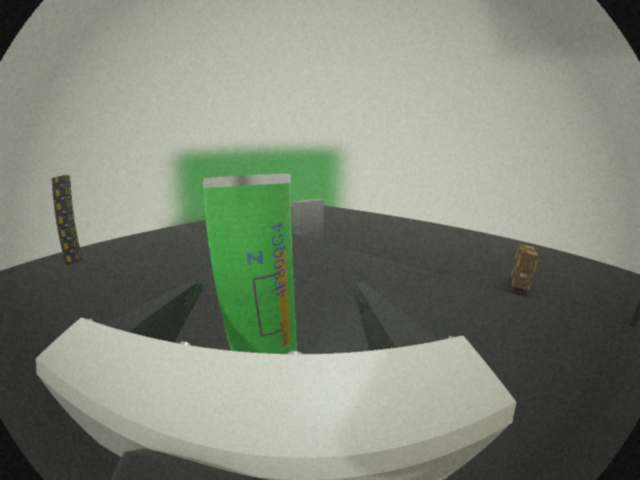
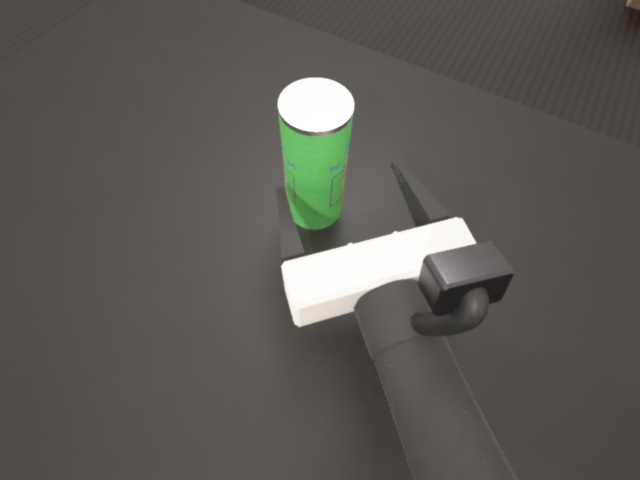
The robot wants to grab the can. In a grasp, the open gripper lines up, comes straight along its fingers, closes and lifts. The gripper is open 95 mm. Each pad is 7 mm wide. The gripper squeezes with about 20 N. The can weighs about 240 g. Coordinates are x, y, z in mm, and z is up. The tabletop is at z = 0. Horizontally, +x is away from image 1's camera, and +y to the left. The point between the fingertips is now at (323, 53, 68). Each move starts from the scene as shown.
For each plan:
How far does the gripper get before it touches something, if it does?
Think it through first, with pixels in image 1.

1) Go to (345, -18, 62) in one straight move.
Path of the gripper's tip: (273, 288) to (381, 280)
Height above the table: 68 mm to 62 mm
After 10 mm, a finger hits the can at (216, 281).
Answer: About 10 mm

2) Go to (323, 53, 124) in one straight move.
Path of the gripper's tip: (273, 288) to (268, 194)
Height above the table: 68 mm to 124 mm
Nothing is in the way.
Answer: All the way

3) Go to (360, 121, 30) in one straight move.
Path of the gripper's tip: (273, 288) to (210, 302)
Height above the table: 68 mm to 30 mm
After 49 mm, a finger hits the can at (293, 299).
Answer: About 49 mm

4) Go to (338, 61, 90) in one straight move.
Path of the gripper's tip: (273, 288) to (264, 246)
Height above the table: 68 mm to 90 mm
Nothing is in the way.
Answer: All the way

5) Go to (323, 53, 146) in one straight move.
Path of the gripper's tip: (273, 288) to (268, 152)
Height above the table: 68 mm to 146 mm
Nothing is in the way.
Answer: All the way
